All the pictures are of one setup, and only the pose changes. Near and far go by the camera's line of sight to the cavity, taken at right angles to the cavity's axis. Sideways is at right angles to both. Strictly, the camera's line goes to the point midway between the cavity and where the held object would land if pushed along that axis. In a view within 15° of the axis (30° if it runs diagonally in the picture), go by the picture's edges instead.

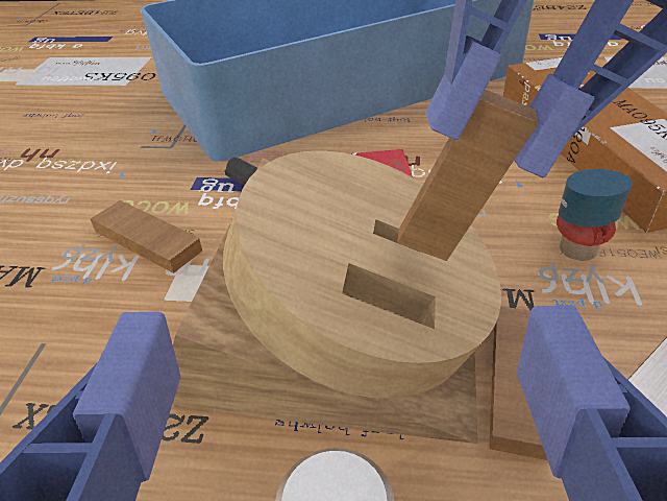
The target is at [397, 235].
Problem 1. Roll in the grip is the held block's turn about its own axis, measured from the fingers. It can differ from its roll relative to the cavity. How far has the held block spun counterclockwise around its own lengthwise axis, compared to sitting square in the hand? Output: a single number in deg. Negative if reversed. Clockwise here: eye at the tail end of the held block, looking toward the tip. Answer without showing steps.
+1
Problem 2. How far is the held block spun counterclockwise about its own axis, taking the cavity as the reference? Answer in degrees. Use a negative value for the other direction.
+1
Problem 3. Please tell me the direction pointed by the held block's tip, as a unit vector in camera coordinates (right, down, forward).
[-0.31, 0.68, 0.66]
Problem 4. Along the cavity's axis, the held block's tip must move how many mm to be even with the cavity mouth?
8.7 mm

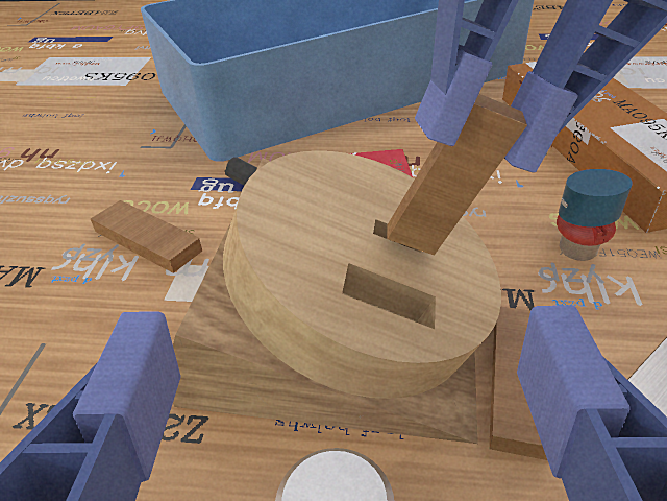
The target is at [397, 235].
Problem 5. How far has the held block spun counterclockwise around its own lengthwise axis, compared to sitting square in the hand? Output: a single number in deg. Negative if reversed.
-5
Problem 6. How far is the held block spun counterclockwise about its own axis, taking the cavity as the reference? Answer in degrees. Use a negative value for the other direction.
+5
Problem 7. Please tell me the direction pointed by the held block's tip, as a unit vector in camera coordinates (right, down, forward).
[-0.35, 0.66, 0.66]
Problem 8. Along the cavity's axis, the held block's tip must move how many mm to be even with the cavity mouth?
4.5 mm

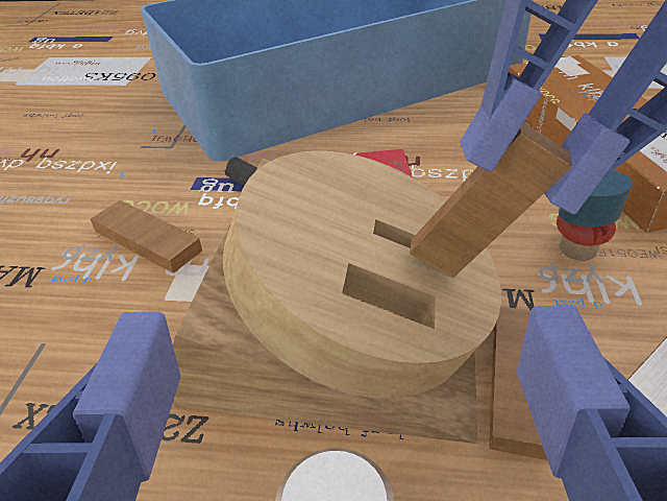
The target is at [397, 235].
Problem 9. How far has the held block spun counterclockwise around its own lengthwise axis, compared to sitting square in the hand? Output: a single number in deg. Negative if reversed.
0
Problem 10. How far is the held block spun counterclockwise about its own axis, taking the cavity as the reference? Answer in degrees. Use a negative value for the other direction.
-3
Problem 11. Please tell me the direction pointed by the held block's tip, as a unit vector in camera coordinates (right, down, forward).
[-0.45, 0.59, 0.67]
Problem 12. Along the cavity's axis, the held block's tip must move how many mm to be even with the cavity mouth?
3.8 mm

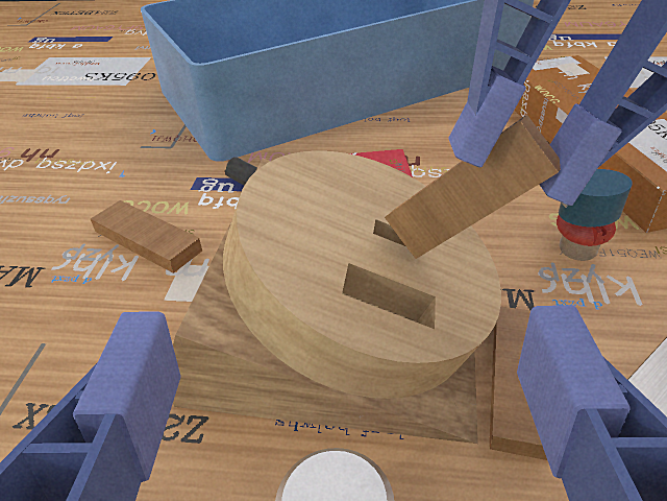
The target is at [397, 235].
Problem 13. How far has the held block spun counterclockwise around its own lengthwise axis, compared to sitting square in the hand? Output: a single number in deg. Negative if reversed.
-26
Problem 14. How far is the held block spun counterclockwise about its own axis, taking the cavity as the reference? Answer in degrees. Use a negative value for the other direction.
-24
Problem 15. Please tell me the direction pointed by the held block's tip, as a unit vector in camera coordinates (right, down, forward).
[-0.61, 0.44, 0.66]
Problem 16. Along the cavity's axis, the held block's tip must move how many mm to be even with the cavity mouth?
6.2 mm

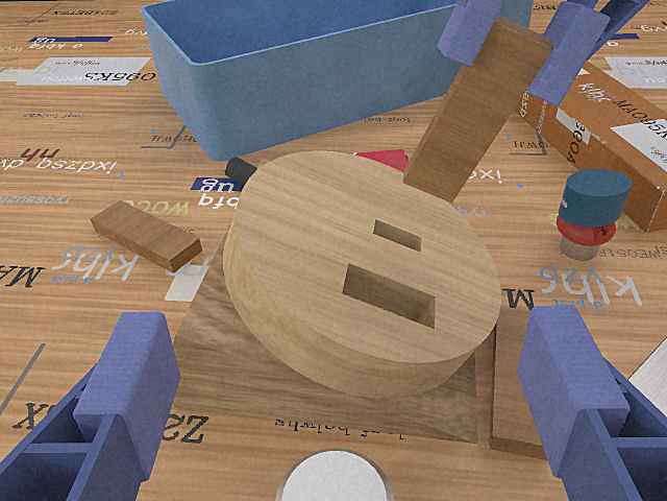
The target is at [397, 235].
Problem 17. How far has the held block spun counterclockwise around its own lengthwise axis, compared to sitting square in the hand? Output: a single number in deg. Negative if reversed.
0
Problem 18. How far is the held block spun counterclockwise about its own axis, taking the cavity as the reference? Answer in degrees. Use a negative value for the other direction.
0
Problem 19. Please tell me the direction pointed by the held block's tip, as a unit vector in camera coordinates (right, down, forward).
[-0.34, 0.67, 0.66]
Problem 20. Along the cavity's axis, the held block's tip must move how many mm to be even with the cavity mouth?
26.2 mm

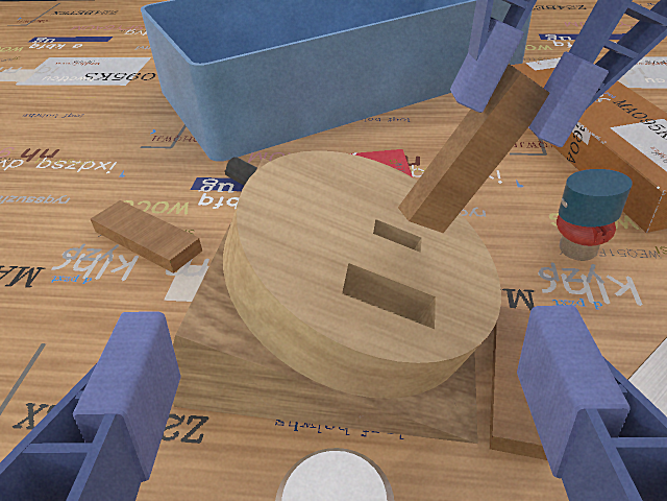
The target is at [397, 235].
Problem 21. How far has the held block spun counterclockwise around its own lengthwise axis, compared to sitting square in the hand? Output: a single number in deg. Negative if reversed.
+31
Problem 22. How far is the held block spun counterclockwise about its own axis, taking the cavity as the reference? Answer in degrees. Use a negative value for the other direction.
+30
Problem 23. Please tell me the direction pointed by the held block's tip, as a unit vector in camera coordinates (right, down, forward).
[-0.53, 0.74, 0.41]
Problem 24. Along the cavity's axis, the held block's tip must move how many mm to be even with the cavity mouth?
13.5 mm

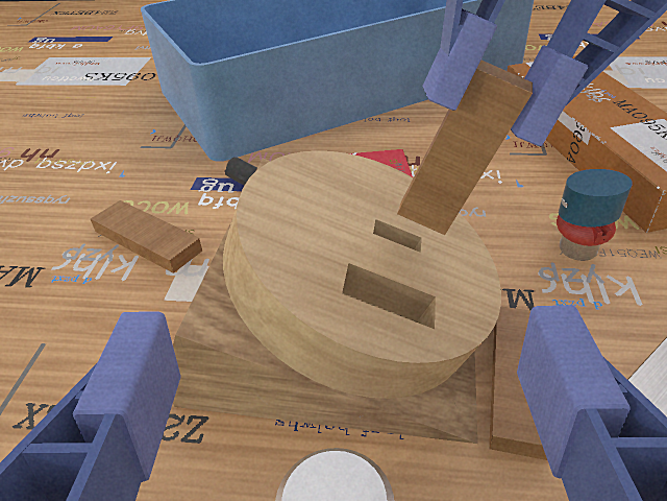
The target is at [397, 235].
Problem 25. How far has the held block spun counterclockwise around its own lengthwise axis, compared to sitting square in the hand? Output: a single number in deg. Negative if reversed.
-8
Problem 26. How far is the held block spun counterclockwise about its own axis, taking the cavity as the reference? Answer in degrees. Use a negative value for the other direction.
-7
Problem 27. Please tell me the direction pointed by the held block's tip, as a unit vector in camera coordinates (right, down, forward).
[-0.30, 0.68, 0.66]
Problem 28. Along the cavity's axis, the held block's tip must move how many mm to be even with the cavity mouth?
12.6 mm

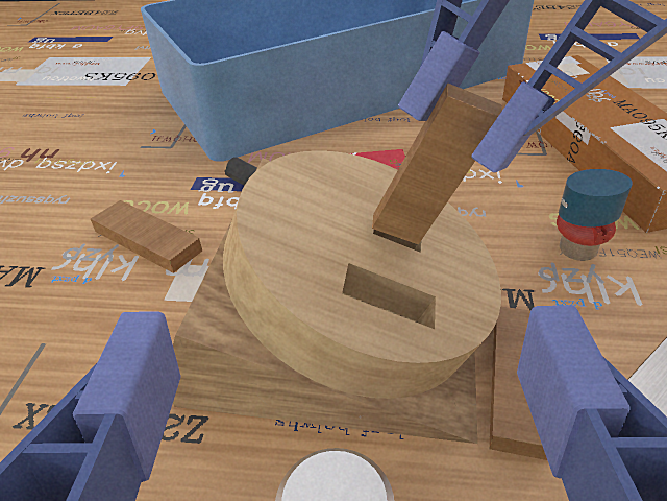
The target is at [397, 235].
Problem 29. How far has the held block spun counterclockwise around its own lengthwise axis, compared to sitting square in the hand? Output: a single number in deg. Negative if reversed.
+31
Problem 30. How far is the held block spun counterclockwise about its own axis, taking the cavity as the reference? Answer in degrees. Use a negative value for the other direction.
+4
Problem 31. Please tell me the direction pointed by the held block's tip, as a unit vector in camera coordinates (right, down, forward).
[-0.33, 0.64, 0.69]
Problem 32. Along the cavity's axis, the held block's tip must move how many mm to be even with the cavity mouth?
2.5 mm
